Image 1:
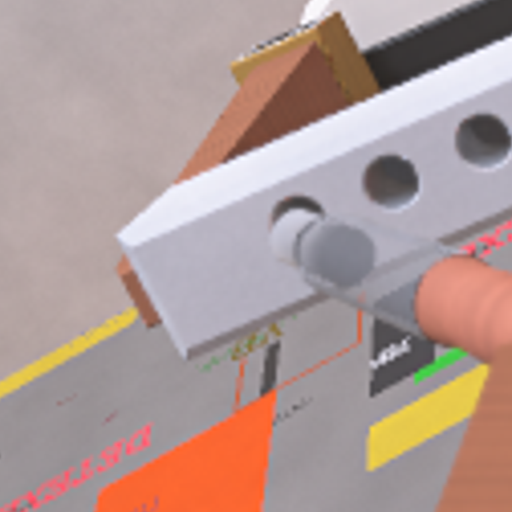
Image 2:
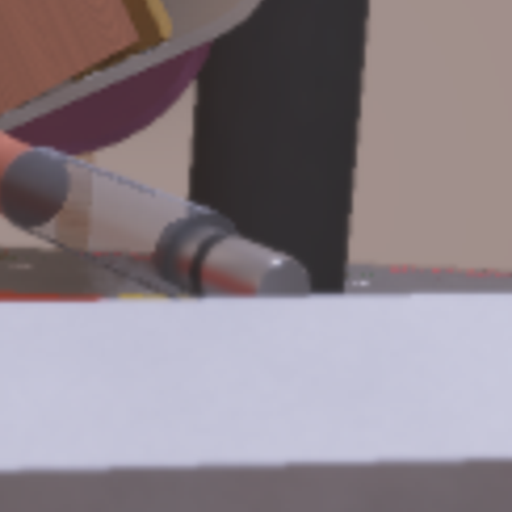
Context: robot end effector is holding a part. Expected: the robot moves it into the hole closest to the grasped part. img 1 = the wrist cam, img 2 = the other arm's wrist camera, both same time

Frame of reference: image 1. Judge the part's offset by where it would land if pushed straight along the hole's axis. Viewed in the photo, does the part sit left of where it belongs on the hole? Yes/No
No

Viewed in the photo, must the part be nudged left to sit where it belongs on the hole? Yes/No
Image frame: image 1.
Yes

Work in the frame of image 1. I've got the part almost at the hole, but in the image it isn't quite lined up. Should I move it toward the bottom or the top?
bottom

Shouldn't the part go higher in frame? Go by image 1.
No

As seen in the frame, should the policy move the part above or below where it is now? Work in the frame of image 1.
Below

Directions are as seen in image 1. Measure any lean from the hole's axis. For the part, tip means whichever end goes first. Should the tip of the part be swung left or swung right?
It should be swung right.

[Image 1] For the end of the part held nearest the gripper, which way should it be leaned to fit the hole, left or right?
left

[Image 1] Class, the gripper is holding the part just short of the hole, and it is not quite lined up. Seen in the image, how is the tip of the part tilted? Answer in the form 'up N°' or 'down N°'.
down 5°
